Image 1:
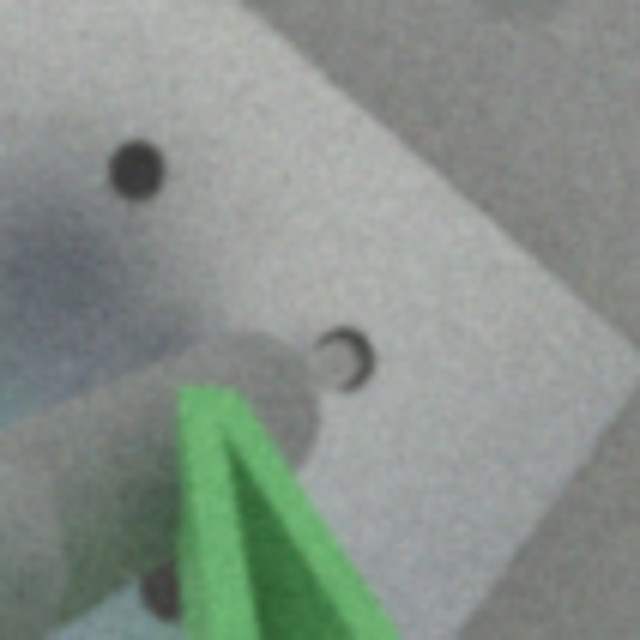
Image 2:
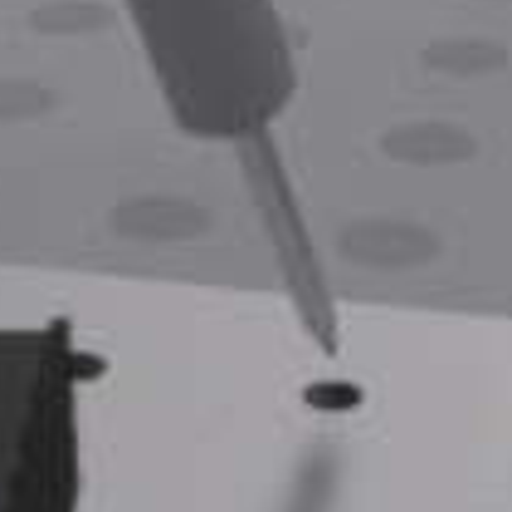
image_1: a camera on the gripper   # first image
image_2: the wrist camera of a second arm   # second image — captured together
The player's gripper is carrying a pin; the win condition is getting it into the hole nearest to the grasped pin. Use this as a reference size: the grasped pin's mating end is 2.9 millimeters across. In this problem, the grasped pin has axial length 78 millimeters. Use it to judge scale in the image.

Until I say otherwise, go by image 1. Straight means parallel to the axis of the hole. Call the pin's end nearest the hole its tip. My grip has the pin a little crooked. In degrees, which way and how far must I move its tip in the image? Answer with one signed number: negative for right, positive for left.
21°

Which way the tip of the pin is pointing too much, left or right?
It points too much to the right.

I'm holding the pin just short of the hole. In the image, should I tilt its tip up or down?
Down
